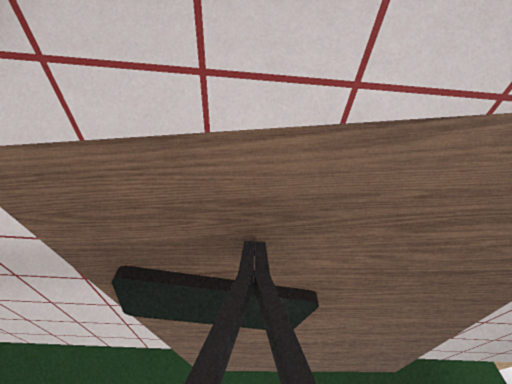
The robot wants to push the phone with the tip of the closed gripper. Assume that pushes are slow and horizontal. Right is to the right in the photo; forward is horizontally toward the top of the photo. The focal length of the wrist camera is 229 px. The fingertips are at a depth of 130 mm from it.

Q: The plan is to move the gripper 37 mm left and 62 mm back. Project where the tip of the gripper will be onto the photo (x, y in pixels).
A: [205, 296]

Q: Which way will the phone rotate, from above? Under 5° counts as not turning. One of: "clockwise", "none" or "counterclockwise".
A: counterclockwise
